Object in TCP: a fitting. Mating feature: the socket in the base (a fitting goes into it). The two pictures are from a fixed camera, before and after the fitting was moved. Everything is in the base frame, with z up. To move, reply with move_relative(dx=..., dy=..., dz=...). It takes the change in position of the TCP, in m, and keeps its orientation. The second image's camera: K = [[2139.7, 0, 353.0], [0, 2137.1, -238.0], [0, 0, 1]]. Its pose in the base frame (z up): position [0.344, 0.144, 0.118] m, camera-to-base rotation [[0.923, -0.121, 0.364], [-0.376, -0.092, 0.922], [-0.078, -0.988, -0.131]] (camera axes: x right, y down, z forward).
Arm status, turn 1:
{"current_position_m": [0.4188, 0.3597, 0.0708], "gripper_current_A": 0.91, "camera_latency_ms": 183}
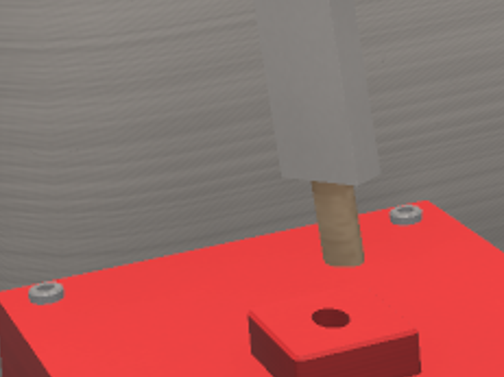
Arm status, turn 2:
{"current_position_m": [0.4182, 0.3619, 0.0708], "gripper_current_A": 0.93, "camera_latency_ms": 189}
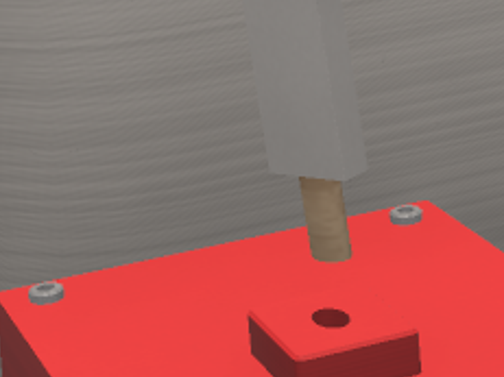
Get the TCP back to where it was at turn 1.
move_relative(dx=0.0006, dy=-0.0022, dz=0.0000)
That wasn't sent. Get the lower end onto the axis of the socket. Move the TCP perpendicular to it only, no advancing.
move_relative(dx=-0.0001, dy=0.0017, dz=0.0000)
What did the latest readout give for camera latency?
189 ms
